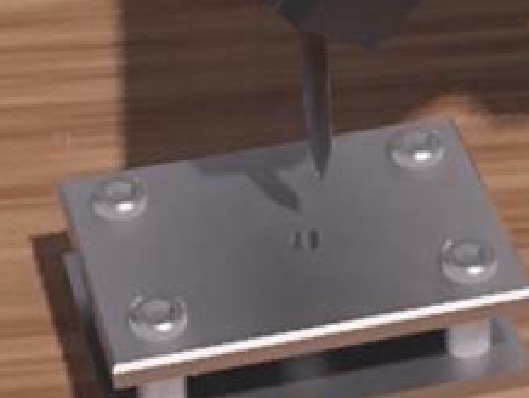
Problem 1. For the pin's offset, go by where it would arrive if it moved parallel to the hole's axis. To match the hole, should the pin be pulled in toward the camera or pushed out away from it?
Pulled in
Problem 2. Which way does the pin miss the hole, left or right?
right
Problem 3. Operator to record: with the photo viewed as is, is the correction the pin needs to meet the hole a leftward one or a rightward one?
Leftward
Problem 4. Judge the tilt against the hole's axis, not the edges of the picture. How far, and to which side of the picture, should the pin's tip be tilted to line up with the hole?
2° to the left
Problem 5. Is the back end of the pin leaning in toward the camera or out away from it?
away
